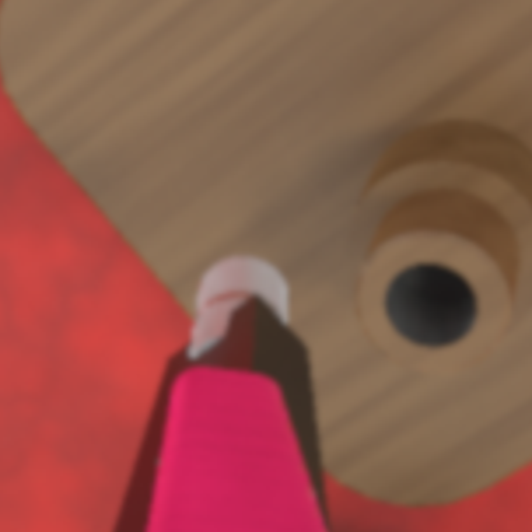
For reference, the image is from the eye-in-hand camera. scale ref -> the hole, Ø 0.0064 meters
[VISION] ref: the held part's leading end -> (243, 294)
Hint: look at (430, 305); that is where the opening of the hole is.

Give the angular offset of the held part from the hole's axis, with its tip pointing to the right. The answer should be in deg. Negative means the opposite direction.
-9.9

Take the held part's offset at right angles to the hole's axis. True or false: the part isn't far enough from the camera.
True

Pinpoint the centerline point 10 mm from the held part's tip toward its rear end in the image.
(235, 371)

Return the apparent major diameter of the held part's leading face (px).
89 px

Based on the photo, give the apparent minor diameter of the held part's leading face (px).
78 px

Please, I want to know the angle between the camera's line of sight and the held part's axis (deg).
26.7°

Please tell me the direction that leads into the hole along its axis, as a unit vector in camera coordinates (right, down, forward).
[0.29, -0.34, 0.90]

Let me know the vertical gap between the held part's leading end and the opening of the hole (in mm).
11 mm

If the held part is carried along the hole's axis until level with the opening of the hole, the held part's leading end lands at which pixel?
(278, 228)

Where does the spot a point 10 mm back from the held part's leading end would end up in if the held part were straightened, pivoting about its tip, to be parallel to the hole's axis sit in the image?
(207, 363)

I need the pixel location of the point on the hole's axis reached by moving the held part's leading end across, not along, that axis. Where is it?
(408, 379)
